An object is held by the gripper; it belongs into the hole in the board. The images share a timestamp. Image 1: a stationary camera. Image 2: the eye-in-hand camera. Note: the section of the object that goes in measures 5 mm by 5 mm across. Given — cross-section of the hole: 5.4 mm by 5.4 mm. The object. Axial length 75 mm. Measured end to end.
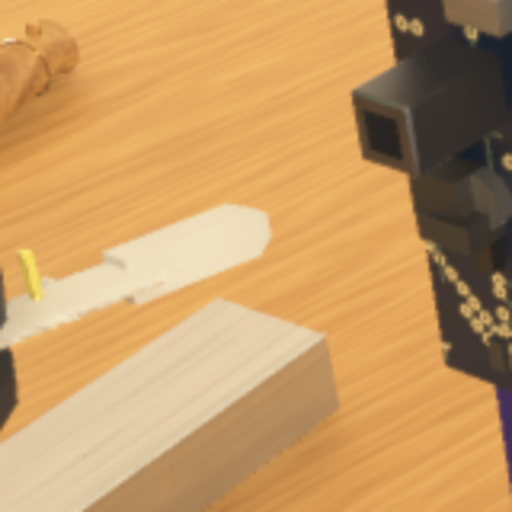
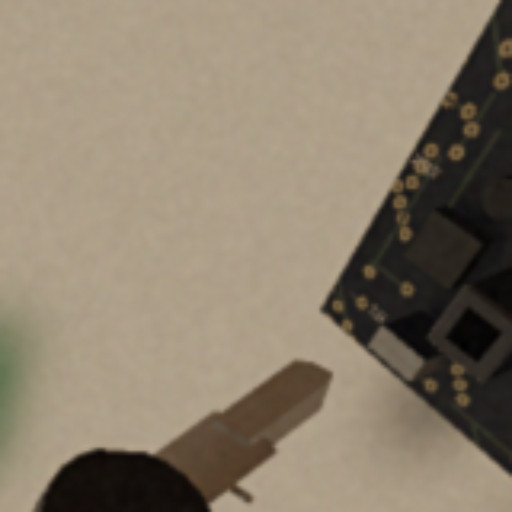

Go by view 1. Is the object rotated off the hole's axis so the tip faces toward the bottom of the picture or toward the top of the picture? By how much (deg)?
9° down
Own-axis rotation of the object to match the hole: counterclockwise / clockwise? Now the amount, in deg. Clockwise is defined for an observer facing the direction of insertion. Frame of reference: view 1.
9° clockwise
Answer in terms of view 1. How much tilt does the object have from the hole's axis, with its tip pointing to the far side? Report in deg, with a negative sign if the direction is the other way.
-7
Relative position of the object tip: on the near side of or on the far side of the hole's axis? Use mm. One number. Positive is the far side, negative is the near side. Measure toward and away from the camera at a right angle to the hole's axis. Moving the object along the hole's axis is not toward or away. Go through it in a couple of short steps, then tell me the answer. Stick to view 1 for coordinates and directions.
View 1: tip at (262, 221), hole at (383, 135)
View 2: tip at (320, 375), hole at (472, 334)
Let g be the gap along the axis, d the offset away from view 1's camera, and s the offset downward in view 1
s ≈ 1.4 mm
In view 1 it looks 15.9 mm out along the axis: 0.81 g + 0.58 d = 15.9
In view 2 it looks 15.4 mm out along the axis: 0.62 g - 0.69 d - 0.38 s = 15.4
Solving: g = 22.0 mm, d = -3.3 mm
So: -3.3
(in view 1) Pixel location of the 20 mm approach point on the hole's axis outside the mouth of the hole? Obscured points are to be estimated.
(254, 211)
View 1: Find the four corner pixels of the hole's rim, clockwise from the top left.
(362, 108), (396, 120), (403, 161), (370, 149)
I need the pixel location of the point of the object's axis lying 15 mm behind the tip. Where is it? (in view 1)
(139, 270)
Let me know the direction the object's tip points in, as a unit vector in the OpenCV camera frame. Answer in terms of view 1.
[0.72, -0.34, 0.60]
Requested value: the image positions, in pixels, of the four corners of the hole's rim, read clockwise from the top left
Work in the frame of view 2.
(468, 305), (503, 332), (477, 363), (444, 337)
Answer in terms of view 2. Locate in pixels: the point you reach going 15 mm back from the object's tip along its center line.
(240, 434)
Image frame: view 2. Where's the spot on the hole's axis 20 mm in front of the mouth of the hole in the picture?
(357, 384)
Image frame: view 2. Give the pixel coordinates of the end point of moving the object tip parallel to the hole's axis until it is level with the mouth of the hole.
(446, 322)
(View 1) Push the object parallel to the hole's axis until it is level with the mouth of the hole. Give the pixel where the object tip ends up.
(404, 136)
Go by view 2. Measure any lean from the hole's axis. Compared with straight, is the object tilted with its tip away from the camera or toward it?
It's tilted with its tip away from the camera.
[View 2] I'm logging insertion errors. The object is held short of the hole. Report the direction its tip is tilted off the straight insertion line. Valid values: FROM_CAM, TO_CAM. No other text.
FROM_CAM
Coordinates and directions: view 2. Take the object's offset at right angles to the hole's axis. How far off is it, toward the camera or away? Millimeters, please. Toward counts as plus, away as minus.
-2.4 mm
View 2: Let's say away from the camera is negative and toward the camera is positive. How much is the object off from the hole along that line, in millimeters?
-2.4 mm
